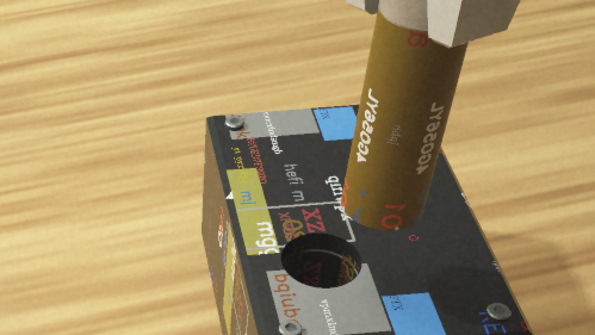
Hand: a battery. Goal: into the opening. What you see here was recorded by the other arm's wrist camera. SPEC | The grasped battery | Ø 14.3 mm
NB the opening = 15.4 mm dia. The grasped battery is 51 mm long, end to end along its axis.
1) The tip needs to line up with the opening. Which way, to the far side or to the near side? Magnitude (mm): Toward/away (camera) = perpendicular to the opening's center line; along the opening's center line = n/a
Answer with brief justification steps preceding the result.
Tip at [381, 207], opening at [321, 259]
Gap along the axis ≈ 15.6 mm
Pushed straight in, it lands at [367, 270]
Its miss has a component of 3.0 px to the near side
Scale that way ≈ 3.6 px/mm
Offset = 3.0 / 3.6 = 0.8 mm
Final answer: far side, 0.8 mm
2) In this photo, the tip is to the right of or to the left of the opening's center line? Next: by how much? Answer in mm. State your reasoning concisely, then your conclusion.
Tip at [381, 207], opening at [321, 259]
Gap along the axis ≈ 15.6 mm
Pushed straight in, it lands at [367, 270]
Its miss has a component of 47.5 px right
Scale that way ≈ 5.37 px/mm
Offset = 47.5 / 5.37 = 8.8 mm
Final answer: right, 8.8 mm
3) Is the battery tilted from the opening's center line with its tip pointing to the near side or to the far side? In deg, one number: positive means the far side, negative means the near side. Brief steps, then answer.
If it were straight, the battery would be seen about 50° from end-on
It's seen about 56° from end-on
Its rear end leans 56 - 50 = 6° to the far side, so its tip points to the near side
Final answer: -6
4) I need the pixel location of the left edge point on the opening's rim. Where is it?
[281, 253]
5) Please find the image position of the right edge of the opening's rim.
[361, 266]
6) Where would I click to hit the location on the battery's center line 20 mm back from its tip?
[404, 107]
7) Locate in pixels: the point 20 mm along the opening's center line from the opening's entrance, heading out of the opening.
[335, 177]
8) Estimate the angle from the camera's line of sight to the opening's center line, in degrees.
47°
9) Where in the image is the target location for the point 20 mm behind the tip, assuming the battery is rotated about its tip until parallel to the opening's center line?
[402, 113]
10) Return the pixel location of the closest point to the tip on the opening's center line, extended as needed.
[331, 197]
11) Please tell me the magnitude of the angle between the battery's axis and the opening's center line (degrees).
5°
